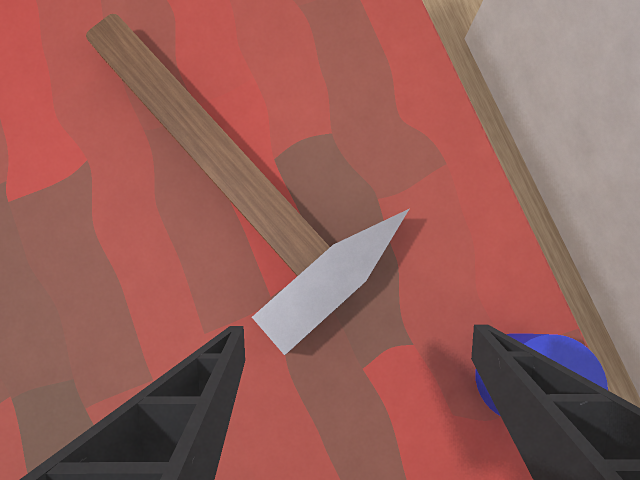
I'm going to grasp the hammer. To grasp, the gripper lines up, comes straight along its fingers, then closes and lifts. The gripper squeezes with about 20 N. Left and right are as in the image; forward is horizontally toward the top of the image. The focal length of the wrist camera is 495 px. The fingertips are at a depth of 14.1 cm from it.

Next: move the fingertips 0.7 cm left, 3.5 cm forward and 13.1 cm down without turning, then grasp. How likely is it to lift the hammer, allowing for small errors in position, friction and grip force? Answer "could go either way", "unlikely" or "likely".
could go either way

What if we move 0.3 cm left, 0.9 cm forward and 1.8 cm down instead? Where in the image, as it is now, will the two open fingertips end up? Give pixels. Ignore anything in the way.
(244, 312) and (445, 310)

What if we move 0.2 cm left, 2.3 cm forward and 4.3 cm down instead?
(260, 276) and (431, 275)
